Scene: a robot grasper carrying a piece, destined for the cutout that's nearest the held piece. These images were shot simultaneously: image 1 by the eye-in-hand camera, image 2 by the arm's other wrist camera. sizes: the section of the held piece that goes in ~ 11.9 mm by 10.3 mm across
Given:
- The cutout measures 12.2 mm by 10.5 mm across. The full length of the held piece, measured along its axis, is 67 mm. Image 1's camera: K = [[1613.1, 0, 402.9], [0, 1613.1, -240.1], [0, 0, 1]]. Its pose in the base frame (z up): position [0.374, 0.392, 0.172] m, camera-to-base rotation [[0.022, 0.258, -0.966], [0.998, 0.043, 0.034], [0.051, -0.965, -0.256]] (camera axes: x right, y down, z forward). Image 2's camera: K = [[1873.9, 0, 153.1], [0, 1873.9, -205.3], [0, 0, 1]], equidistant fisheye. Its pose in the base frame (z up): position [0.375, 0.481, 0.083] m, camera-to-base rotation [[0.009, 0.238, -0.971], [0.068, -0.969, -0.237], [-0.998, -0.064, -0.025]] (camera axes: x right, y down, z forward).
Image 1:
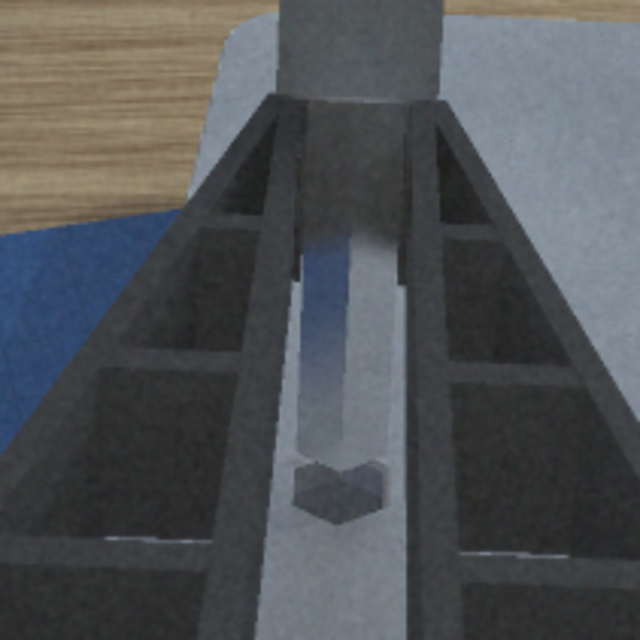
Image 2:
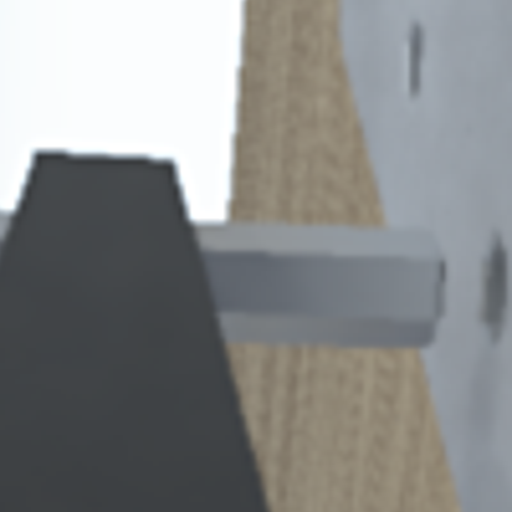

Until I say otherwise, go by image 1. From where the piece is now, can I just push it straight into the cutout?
Yes. It's lined up and straight, so guide it straight in.
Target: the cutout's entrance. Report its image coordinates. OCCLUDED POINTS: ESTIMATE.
(338,484)
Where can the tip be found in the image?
(342,440)
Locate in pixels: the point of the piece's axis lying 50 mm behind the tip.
(360,40)
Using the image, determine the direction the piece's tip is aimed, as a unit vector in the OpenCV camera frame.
[-0.05, 0.96, 0.26]
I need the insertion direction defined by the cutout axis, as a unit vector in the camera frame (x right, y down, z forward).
[-0.05, 0.97, 0.26]
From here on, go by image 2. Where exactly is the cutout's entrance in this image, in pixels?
(492,292)
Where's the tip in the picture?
(434,289)
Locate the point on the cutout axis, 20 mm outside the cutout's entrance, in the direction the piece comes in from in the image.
(291,285)
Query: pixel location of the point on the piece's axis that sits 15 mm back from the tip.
(282,284)
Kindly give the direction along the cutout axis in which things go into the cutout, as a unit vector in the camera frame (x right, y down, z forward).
[1.00, 0.06, 0.02]
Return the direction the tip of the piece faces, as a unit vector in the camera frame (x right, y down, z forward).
[1.00, 0.06, 0.03]
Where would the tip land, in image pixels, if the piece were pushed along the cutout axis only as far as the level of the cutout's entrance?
(492,291)
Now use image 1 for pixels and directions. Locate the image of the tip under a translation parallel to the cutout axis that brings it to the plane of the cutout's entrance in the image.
(339,484)
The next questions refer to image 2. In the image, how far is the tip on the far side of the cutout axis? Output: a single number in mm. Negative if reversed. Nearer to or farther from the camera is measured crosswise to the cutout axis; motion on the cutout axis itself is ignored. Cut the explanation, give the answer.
0
